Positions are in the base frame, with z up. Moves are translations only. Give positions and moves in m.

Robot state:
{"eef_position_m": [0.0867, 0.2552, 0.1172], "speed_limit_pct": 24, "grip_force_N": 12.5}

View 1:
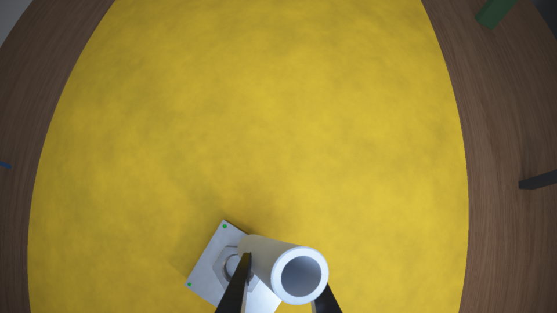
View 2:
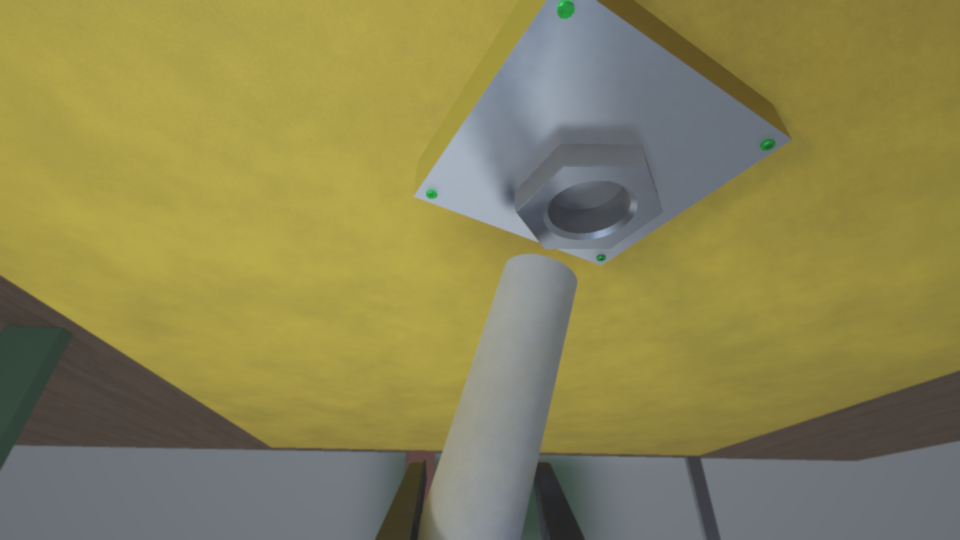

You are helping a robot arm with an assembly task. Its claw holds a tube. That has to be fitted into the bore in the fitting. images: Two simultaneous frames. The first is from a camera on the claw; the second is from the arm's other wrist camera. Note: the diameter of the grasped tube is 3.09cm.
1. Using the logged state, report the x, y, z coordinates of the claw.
[0.0867, 0.2552, 0.1172]
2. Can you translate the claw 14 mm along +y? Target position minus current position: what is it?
[0.0000, 0.0140, 0.0000]
